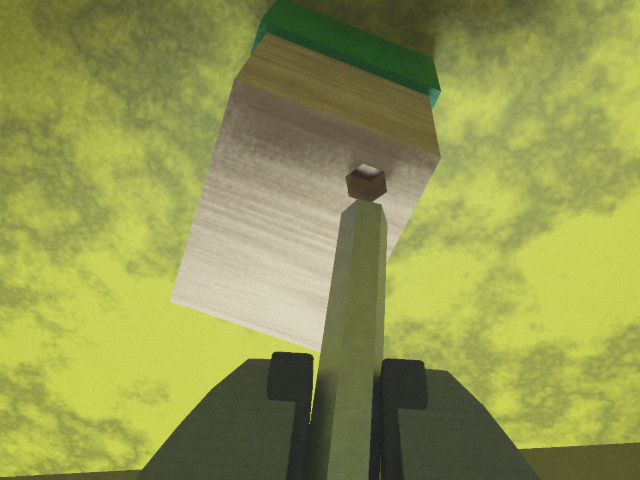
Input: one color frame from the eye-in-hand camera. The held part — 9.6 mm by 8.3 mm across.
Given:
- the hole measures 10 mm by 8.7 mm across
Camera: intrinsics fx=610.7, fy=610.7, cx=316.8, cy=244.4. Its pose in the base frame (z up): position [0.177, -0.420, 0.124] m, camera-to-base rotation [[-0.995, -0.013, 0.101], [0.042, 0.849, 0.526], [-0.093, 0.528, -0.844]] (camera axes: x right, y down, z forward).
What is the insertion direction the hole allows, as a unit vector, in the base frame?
[0.00, 0.00, -1.00]
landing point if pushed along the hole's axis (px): [366, 184]

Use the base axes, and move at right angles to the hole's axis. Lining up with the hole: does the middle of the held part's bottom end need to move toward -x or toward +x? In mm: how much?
0.0 mm
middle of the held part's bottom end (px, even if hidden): [364, 217]

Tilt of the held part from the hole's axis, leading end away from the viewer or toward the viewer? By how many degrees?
toward, 2.9 degrees

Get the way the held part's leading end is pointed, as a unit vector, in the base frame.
[-0.02, -0.05, -1.00]

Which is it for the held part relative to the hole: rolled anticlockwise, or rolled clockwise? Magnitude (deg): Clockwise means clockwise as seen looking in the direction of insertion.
anticlockwise, 7.5 degrees

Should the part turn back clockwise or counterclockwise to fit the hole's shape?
clockwise
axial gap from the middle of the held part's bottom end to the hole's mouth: 15.0 mm

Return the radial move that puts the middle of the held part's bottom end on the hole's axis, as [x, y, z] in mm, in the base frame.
[0.0, 0.0, 0.0]
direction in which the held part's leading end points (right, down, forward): [0.11, -0.57, 0.81]

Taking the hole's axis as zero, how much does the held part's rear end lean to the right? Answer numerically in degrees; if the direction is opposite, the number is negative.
-1.0
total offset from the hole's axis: 0.0 mm
